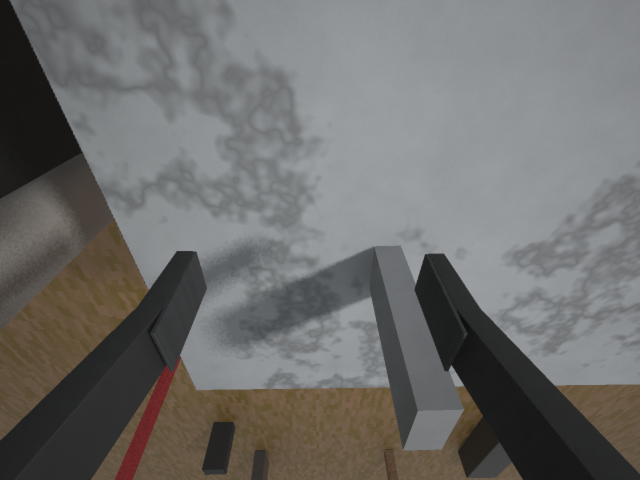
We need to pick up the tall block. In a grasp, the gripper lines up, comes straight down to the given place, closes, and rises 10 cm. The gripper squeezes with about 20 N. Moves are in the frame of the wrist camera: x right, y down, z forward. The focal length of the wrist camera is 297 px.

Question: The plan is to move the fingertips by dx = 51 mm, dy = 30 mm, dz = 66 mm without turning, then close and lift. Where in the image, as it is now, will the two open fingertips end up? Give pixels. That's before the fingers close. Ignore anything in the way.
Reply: [321, 306] and [463, 307]

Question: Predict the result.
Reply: It's held firmly, and lifts cleanly.
